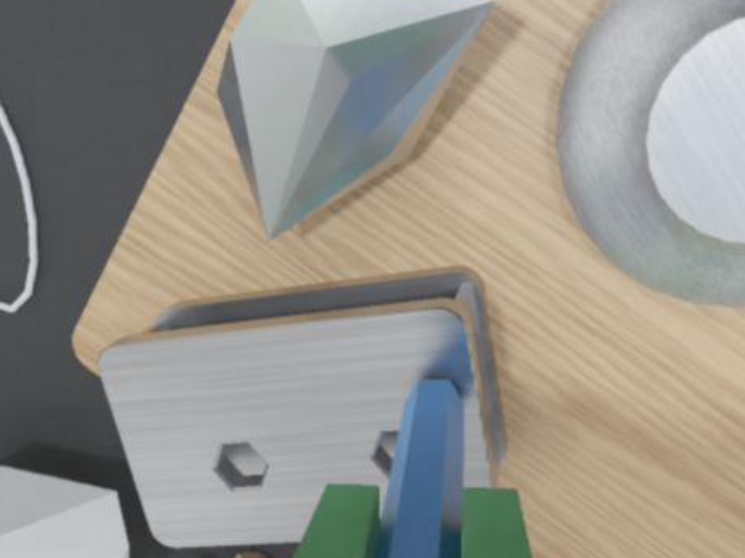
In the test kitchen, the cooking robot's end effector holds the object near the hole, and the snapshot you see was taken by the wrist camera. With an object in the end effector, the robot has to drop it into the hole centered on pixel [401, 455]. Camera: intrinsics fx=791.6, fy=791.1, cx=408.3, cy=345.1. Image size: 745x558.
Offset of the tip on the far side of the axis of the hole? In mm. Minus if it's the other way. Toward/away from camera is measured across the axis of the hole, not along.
-19.2

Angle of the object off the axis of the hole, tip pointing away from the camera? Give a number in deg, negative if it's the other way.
+5.0

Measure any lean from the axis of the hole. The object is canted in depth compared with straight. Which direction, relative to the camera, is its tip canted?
Away from the camera

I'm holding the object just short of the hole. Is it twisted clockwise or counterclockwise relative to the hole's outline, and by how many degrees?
Clockwise, 9.5 degrees.
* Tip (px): (434, 403)
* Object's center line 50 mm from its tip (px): (424, 500)
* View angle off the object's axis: 22.0 degrees
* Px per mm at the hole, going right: 3.8
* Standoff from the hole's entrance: 2.7 mm
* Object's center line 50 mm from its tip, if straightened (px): (393, 510)
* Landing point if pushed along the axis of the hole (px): (435, 399)
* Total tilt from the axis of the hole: 7.4 degrees
